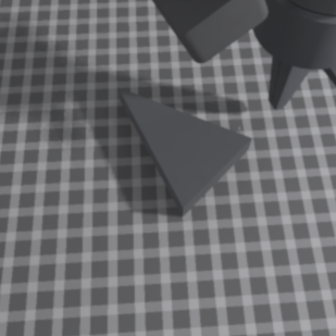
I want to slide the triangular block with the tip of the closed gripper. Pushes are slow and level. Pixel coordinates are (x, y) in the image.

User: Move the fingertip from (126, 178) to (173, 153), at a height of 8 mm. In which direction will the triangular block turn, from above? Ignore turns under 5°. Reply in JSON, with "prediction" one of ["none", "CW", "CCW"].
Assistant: {"prediction": "none"}
